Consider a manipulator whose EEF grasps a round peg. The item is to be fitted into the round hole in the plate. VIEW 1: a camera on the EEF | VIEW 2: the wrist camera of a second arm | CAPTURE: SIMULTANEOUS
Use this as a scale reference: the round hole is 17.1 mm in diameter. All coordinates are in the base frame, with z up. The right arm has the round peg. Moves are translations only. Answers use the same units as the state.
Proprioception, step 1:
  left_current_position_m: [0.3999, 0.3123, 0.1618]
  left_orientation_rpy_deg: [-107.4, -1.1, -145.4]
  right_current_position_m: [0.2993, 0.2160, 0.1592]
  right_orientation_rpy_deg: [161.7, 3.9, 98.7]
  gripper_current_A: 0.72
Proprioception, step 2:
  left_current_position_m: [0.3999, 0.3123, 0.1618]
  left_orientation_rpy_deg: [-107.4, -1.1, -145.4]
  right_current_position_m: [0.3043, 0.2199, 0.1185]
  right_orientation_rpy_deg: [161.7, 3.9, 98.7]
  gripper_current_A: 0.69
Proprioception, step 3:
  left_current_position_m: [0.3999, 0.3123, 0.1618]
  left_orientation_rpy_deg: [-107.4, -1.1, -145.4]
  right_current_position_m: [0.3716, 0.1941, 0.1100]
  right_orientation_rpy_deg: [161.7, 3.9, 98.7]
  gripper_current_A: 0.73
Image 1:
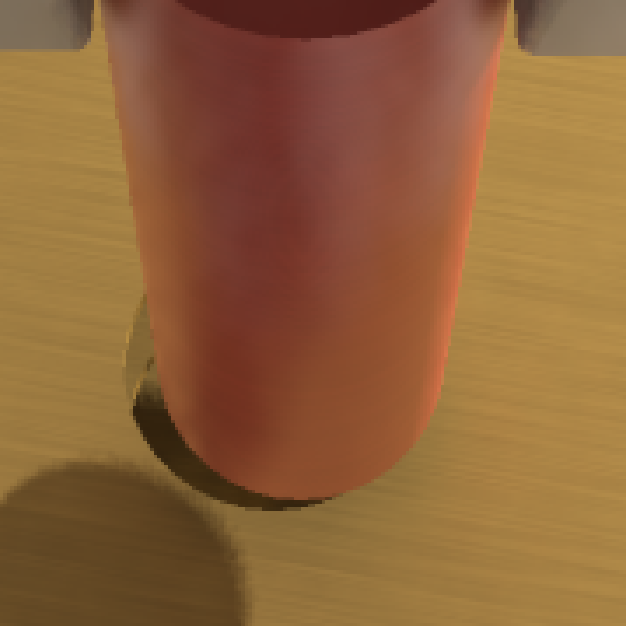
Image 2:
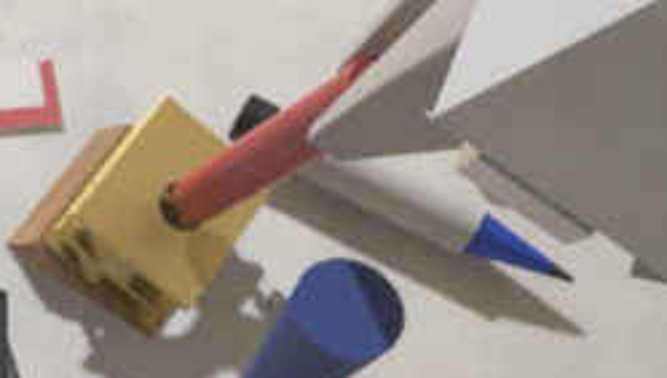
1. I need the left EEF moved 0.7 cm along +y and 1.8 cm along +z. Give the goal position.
[0.3999, 0.3193, 0.1798]
